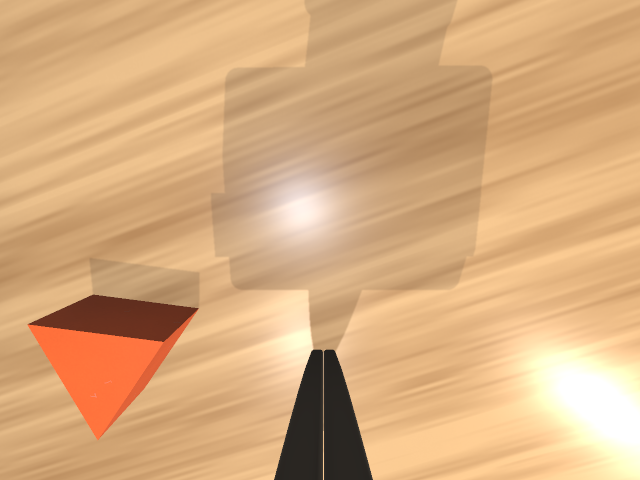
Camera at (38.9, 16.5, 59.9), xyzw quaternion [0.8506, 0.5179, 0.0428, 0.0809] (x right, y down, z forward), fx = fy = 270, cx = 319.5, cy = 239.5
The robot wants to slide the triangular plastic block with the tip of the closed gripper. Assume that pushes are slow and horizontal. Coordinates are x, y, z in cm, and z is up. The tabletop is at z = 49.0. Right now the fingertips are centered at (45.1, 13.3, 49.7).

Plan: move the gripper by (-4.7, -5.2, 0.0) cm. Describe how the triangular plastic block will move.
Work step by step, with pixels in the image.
The push goes from (323, 359) to (159, 319).
In the image, it goes mostly left.
The center of mass is at (124, 348). Projected to the push's height, it's at (135, 339).
The push's line passes above the center of mass.
Pushing left, above the center of mass, turns it counterclockwise.
Answer: It slides, and turns counterclockwise by about 35° (seen from above).

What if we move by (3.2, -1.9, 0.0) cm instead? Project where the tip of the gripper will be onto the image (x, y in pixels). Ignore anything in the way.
(318, 434)
